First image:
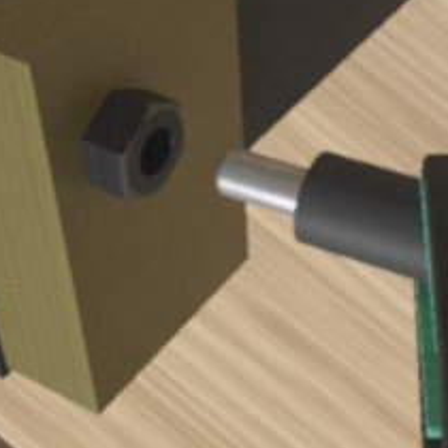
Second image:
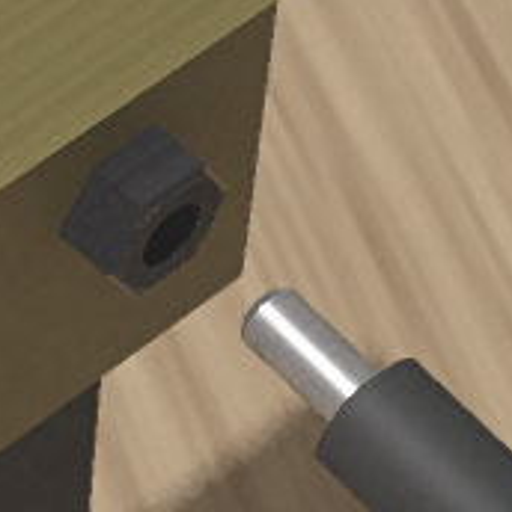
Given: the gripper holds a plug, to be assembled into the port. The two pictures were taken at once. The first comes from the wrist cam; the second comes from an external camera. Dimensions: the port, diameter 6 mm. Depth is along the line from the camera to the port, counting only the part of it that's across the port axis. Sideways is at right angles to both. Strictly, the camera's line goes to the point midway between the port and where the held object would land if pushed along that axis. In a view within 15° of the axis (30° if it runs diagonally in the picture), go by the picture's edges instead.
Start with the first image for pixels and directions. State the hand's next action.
Tilt the plug's rear end 4 deg down in the image and 5 deg toward the camera, pivoting on its tip. Move the plug 0.1 cm down in the image. Then guide it straight in.
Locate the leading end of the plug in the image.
(223, 169)
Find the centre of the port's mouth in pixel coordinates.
(155, 151)
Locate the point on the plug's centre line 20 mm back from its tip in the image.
(391, 220)
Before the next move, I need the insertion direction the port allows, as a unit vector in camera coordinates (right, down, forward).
[-0.87, -0.34, 0.36]
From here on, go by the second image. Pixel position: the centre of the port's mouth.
(171, 234)
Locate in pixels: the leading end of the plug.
(260, 307)
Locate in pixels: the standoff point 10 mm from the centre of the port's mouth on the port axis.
(265, 315)
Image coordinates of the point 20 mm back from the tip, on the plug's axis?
(454, 495)
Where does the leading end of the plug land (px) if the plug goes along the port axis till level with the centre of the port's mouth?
(177, 236)
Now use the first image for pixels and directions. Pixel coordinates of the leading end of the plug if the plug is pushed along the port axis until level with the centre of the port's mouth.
(159, 143)
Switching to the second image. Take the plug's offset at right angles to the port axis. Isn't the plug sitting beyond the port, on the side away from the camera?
Yes
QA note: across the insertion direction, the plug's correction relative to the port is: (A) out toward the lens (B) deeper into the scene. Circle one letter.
A
